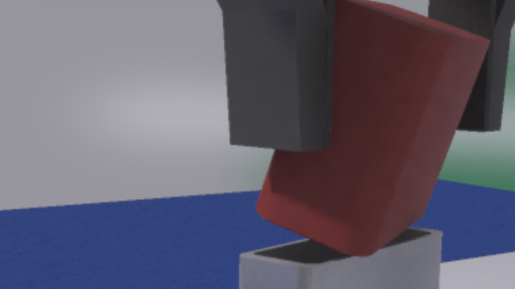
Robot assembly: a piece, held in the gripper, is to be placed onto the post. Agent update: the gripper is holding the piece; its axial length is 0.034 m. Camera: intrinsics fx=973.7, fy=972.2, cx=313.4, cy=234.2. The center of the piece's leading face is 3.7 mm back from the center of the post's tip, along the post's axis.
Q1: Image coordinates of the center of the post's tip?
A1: (348, 242)

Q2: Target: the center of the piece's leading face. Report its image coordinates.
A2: (347, 212)

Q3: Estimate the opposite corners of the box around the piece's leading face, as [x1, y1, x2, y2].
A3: [245, 175, 427, 262]

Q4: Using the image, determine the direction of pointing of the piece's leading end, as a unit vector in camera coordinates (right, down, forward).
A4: [-0.32, 0.91, 0.27]

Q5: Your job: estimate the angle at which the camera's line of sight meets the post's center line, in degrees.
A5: 79

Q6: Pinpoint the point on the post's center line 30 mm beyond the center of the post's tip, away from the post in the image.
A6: (355, 54)

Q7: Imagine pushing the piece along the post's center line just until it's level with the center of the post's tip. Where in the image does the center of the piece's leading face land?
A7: (346, 234)

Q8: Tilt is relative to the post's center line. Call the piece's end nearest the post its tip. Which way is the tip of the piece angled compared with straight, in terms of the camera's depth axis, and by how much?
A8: Away from the camera, 6°

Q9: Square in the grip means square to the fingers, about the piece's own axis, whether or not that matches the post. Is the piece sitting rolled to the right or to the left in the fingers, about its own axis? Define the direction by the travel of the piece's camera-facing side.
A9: right

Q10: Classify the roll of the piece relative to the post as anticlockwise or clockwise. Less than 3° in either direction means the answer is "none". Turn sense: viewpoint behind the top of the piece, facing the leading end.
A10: anticlockwise

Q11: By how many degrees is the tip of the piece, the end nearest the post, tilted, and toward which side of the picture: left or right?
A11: 17° to the left

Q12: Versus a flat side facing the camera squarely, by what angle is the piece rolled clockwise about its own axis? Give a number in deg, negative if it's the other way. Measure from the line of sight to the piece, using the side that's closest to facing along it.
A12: 12

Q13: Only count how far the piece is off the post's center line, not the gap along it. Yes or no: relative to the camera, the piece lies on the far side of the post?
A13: Yes
